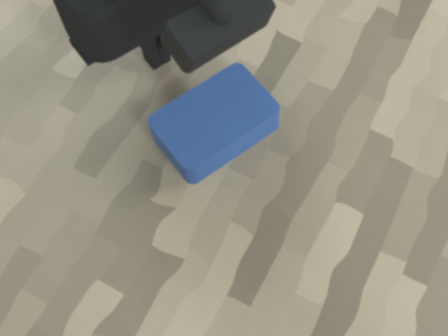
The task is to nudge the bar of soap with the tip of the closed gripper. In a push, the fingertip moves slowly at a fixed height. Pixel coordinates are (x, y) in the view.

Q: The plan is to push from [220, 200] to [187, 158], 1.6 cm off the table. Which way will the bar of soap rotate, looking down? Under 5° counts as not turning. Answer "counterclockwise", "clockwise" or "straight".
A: clockwise
